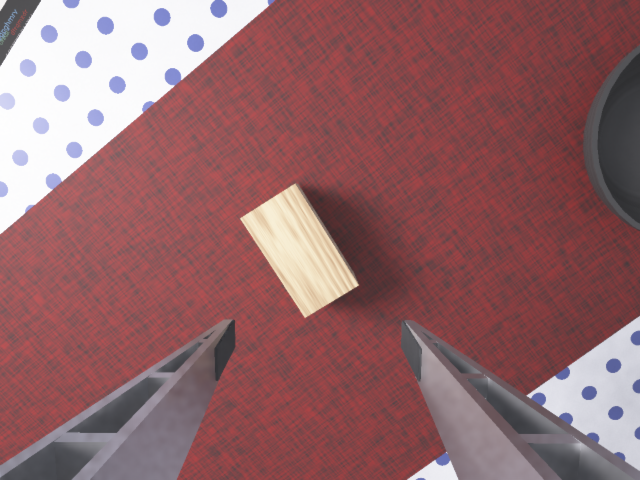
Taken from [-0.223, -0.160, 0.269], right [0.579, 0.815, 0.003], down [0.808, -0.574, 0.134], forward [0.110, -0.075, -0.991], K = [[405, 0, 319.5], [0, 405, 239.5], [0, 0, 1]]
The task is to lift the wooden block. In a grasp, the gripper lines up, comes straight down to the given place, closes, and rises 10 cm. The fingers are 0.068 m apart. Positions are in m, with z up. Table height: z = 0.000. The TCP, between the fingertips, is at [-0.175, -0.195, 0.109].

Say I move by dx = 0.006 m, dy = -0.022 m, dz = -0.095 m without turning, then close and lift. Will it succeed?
No.

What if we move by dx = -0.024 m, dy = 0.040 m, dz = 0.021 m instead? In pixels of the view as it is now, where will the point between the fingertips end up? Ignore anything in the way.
[373, 235]

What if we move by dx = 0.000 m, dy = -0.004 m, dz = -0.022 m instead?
[312, 320]

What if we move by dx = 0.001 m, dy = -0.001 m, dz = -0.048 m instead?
[318, 303]

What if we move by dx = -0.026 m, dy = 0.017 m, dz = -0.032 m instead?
[316, 245]

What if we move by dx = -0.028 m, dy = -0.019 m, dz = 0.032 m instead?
[220, 334]

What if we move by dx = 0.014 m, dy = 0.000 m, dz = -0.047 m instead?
[334, 322]

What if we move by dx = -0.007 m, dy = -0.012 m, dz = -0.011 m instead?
[285, 327]

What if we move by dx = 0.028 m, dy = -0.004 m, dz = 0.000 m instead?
[348, 391]
